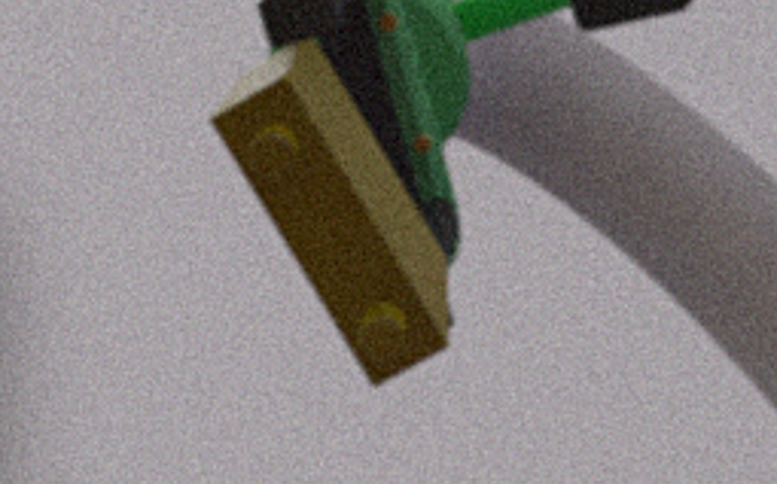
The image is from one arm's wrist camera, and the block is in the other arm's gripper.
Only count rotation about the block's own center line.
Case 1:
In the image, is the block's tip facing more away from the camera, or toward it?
toward
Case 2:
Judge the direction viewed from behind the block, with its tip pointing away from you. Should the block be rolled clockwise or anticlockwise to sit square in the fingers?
anticlockwise
